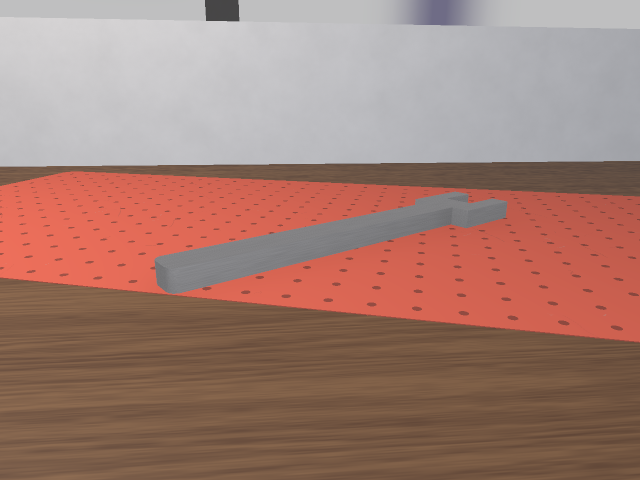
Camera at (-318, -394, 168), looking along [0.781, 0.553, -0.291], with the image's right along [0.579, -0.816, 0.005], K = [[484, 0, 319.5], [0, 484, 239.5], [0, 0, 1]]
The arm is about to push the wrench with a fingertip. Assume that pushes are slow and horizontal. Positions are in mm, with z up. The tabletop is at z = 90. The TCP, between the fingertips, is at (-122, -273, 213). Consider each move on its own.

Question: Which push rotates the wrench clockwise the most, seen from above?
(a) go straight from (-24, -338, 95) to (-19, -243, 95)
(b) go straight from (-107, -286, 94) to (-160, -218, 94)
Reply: (b)
